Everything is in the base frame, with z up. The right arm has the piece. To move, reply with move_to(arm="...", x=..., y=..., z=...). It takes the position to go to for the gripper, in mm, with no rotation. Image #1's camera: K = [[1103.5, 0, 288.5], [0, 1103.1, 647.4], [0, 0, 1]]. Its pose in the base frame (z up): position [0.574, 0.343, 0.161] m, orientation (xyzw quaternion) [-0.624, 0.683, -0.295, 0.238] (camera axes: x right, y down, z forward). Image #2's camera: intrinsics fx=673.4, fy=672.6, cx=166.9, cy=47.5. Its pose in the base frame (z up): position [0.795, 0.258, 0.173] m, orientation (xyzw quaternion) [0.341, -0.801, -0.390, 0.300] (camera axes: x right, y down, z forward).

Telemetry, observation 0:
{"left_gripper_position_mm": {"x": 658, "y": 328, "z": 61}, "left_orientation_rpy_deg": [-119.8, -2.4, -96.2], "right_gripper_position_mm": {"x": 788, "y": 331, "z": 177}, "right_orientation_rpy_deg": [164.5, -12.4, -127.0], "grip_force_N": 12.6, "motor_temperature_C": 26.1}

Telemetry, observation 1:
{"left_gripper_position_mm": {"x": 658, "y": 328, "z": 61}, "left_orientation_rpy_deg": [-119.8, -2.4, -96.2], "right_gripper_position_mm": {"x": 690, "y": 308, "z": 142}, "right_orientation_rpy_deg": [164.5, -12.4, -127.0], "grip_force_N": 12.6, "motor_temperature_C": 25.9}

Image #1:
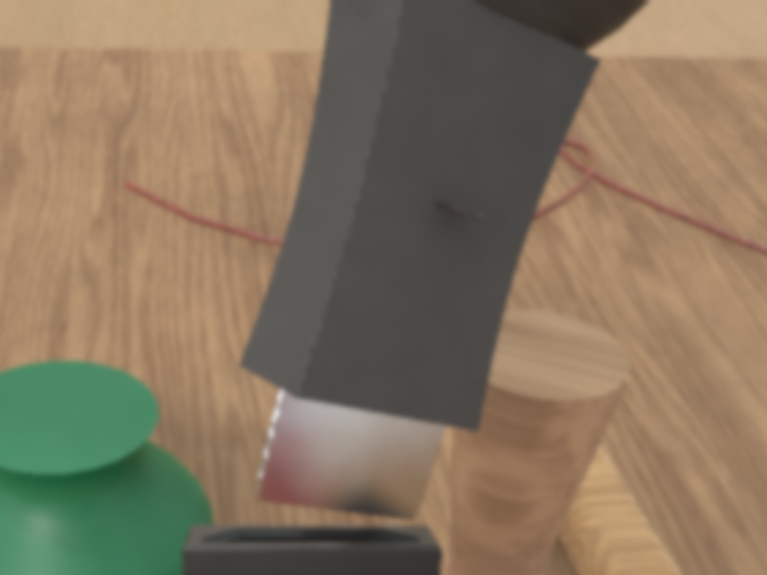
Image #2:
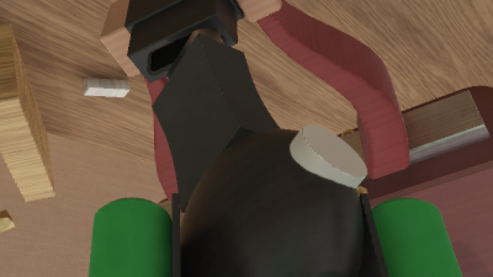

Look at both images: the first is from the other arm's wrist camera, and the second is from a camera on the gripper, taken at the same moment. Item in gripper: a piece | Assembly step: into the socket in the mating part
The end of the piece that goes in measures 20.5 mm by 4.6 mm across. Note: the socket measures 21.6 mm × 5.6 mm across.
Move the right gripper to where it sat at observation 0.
move_to(arm="right", x=788, y=331, z=177)
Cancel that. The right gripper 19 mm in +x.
move_to(arm="right", x=709, y=308, z=142)
